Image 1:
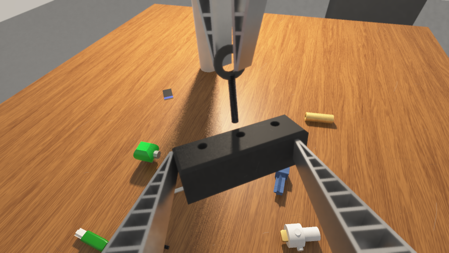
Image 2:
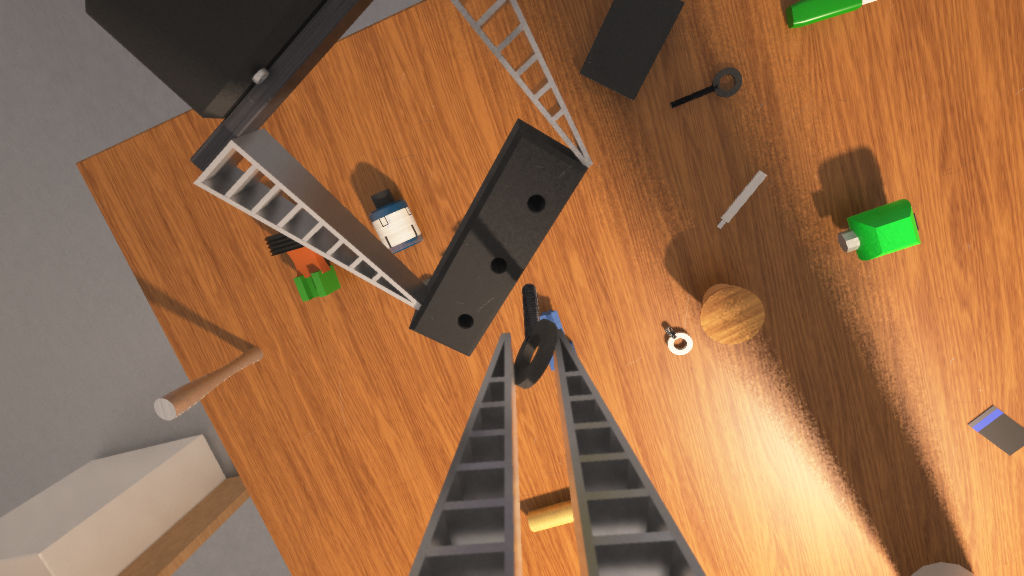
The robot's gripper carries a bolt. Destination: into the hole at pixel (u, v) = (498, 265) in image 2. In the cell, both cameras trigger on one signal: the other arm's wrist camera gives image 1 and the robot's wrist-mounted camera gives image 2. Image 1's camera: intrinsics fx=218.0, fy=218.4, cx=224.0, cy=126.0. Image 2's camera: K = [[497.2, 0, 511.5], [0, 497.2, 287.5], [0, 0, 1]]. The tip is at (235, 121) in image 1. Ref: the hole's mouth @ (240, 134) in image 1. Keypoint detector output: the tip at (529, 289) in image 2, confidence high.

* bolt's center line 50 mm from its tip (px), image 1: (228, 45)
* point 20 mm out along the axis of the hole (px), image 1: (238, 106)
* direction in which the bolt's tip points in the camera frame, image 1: [0.10, 0.83, 0.55]
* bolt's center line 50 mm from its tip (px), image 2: (536, 374)
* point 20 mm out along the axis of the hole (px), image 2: (497, 291)
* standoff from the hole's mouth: 1 mm
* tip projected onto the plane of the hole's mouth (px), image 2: (528, 287)
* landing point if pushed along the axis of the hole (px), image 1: (235, 123)
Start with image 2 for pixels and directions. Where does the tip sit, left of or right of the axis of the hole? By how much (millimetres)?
right, 10 mm
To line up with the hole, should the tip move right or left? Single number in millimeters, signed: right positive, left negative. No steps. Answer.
-10
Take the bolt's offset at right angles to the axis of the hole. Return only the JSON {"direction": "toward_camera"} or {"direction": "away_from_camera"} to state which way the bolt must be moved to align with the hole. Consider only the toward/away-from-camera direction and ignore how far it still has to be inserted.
{"direction": "toward_camera"}
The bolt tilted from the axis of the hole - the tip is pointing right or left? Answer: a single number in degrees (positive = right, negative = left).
0
